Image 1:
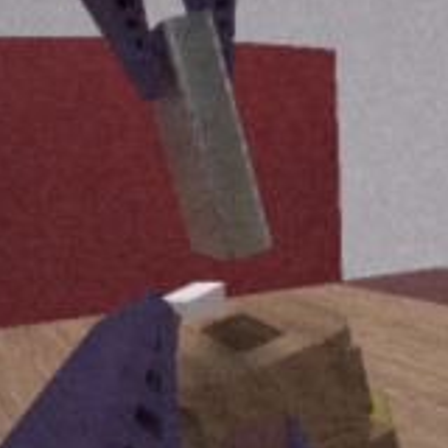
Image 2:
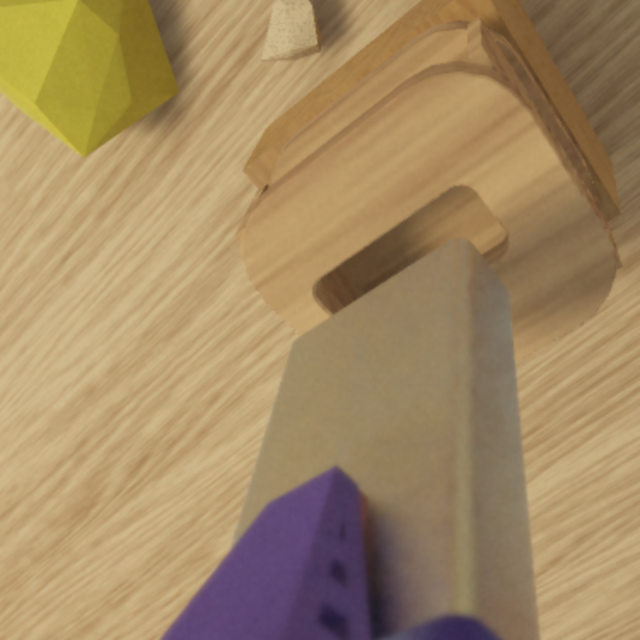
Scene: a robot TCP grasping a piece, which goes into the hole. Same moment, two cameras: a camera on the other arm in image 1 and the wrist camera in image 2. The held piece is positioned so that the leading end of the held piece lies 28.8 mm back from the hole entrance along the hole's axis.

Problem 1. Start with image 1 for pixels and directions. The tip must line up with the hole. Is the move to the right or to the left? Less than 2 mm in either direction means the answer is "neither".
Left
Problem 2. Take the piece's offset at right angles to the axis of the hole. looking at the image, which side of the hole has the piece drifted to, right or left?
right
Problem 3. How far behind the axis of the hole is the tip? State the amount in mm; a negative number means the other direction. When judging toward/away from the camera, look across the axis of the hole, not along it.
-0.9
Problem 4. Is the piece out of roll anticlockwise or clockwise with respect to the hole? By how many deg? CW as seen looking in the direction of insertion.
1 degree clockwise
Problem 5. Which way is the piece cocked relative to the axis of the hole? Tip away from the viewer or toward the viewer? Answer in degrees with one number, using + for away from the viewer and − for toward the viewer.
0
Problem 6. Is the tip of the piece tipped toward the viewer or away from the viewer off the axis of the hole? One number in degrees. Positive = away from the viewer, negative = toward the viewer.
0
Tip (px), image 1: x=229, y=247
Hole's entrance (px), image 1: x=239, y=330
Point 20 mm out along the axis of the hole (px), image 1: x=223, y=275
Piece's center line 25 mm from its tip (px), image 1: x=209, y=174
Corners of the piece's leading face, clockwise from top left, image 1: x=190, y=249, x=230, y=236, x=275, y=245, x=228, y=261
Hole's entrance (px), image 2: x=410, y=269
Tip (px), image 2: x=397, y=324
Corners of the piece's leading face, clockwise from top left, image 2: x=284, y=346, x=463, y=230, x=516, y=301, x=341, y=404
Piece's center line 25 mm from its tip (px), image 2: x=387, y=412
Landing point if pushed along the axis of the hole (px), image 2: x=406, y=249
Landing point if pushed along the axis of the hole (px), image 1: x=252, y=327
